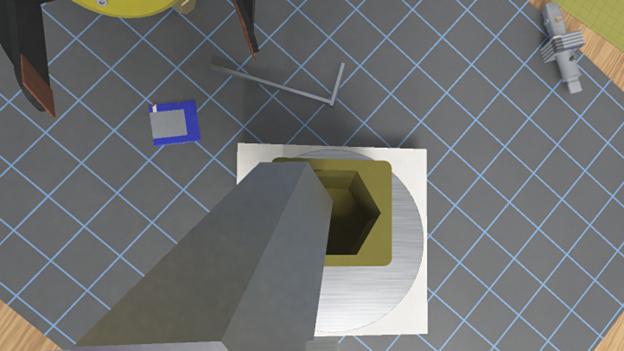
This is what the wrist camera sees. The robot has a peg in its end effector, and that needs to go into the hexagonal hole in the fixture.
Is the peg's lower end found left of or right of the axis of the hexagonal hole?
left
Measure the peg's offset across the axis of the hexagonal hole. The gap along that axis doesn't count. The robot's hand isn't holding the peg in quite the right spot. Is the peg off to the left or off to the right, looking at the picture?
It's off to the left.
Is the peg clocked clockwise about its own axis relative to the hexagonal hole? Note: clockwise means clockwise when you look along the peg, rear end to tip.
no
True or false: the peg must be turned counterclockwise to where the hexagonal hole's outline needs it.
False
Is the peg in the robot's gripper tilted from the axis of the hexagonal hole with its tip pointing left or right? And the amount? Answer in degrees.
right, 4 deg
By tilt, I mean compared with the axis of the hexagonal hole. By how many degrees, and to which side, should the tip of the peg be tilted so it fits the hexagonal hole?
4° to the left
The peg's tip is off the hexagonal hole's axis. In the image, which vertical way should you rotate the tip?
Down
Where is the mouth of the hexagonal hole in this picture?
[332, 212]
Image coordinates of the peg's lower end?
[286, 201]
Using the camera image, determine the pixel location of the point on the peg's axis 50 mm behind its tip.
[266, 241]
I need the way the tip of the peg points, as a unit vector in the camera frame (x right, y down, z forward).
[-0.07, -0.31, 0.95]
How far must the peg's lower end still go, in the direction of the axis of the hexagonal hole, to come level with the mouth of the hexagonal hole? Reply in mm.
Unclear when looking along the axis: about 0 to 23 mm. A look from the side would help.
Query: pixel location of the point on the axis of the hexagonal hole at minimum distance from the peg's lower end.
[333, 209]
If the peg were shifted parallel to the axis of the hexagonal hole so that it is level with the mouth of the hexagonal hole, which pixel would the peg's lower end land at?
[287, 205]
